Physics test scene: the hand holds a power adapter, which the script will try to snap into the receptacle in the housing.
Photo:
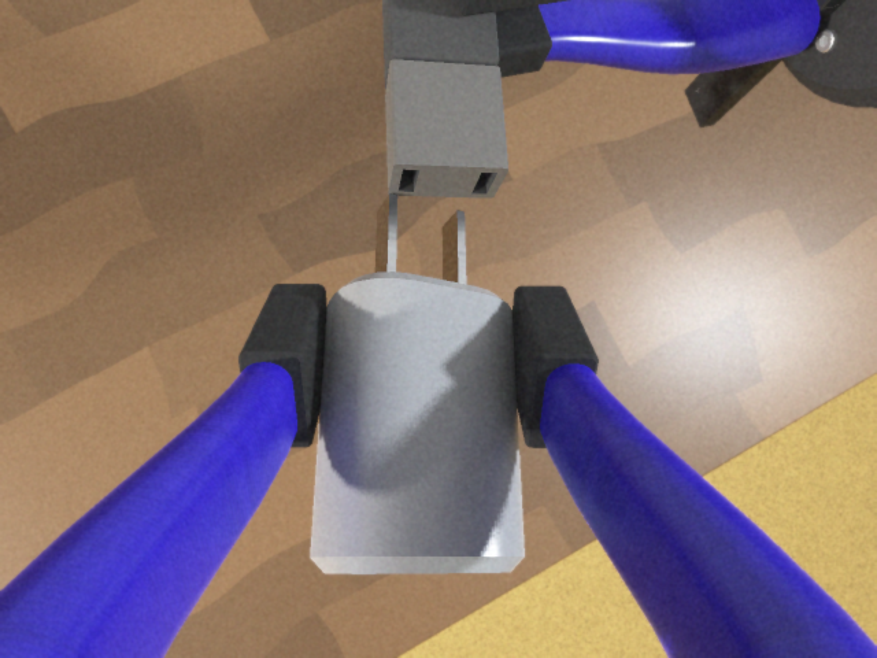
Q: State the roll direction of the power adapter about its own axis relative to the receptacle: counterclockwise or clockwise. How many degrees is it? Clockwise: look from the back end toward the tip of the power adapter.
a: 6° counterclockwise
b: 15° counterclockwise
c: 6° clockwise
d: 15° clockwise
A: d

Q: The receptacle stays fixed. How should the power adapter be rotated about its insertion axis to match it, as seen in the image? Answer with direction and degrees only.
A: counterclockwise 15 degrees

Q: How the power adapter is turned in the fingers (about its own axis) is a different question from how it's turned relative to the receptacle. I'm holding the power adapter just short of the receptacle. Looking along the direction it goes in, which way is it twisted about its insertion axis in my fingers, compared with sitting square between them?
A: Clockwise

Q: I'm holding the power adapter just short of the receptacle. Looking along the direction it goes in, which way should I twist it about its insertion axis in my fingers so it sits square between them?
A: Counterclockwise

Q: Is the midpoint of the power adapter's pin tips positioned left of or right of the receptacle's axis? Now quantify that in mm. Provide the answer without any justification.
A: 4.6 mm left

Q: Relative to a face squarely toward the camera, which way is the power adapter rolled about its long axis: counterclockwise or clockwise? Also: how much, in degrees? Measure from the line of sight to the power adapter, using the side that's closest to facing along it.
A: 23° clockwise

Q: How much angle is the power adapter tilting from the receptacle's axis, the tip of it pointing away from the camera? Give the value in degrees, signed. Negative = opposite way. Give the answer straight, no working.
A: +7

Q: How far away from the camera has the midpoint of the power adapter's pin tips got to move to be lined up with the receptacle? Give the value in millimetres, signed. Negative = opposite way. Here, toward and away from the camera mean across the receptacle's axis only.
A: -8.0
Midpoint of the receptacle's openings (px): [446, 182]
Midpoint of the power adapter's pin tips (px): [421, 209]
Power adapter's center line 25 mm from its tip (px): [420, 342]
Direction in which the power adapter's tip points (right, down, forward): [0.00, -0.93, 0.36]
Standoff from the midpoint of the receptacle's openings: 1.0 mm
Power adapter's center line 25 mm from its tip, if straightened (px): [427, 347]
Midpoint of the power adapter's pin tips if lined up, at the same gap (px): [447, 187]
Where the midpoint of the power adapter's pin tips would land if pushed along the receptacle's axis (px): [420, 204]
